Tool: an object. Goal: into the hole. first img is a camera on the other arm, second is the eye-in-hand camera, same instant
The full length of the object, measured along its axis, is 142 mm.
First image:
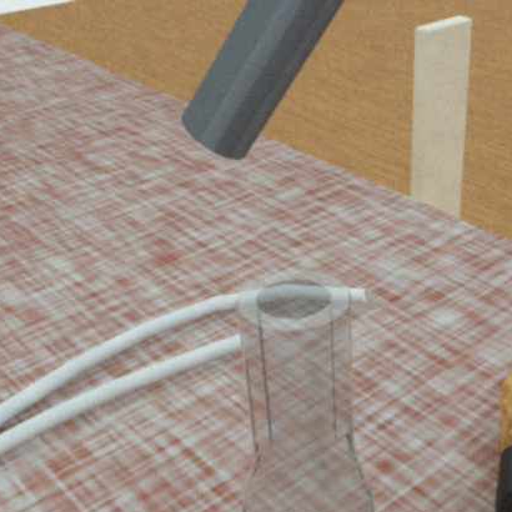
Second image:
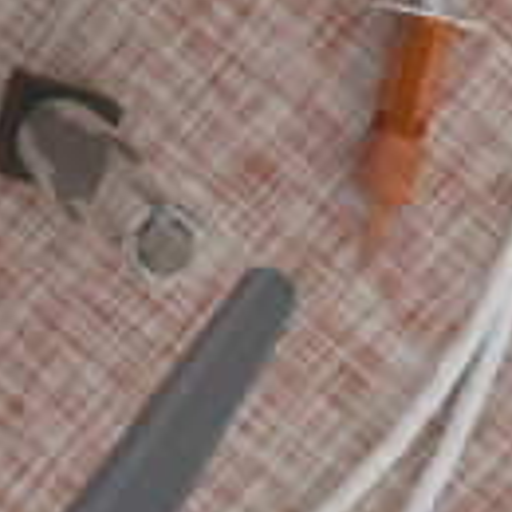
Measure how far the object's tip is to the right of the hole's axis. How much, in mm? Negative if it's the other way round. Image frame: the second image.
10
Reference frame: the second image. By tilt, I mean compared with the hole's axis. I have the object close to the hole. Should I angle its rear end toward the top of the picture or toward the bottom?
Top
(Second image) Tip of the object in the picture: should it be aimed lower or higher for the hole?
lower
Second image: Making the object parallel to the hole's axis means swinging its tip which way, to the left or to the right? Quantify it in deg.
left, 35°
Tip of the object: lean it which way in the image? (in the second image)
Left
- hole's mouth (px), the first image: x=293, y=298
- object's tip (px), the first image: x=214, y=135
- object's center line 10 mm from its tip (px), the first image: x=248, y=78
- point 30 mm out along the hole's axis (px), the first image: x=281, y=118
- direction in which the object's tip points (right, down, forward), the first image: [-0.57, 0.67, 0.48]
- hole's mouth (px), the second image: x=165, y=246
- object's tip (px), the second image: x=267, y=294
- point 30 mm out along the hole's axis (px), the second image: x=218, y=300
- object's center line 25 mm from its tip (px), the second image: x=233, y=346
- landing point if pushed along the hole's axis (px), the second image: x=213, y=247
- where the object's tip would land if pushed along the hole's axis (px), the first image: x=233, y=295
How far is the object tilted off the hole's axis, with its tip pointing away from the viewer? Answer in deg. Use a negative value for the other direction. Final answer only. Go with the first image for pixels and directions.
7
